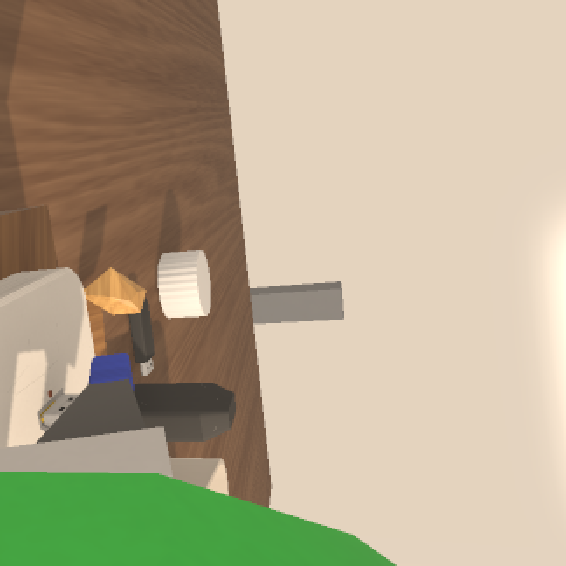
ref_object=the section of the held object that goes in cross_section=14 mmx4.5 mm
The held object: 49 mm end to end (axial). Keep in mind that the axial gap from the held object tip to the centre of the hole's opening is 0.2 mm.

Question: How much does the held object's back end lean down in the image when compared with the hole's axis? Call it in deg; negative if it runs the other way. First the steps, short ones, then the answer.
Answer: Tip at [54, 411]
30 mm back along its center line: [158, 410]
If it were straight, that would be at [158, 411]
The difference has a component of 0.3 px up in the image
At about 3.92 px/mm, that's 0.3 / 3.92 = 0.1 mm
Its back end leans asin(0.1 / 30) = 0° that way
Answer: 0
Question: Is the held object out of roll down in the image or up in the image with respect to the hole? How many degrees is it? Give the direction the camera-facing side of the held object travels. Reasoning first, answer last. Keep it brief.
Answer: Across its tip, its midline runs from [52, 403] to [55, 418]
Matched to the hole, that would run from [52, 403] to [55, 418]
So it's rolled about 0°
Answer: 0°
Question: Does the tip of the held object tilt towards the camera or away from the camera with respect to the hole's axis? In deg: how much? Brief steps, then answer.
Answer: If it were straight, the held object would be seen about 64° from end-on
It's seen about 64° from end-on
Its back end leans 64 - 64 = 0°
Answer: 0°
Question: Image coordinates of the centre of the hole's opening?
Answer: [53, 411]
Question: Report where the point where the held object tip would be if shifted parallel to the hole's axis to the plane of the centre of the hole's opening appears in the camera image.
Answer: [53, 411]
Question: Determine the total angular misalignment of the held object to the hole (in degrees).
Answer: 0°
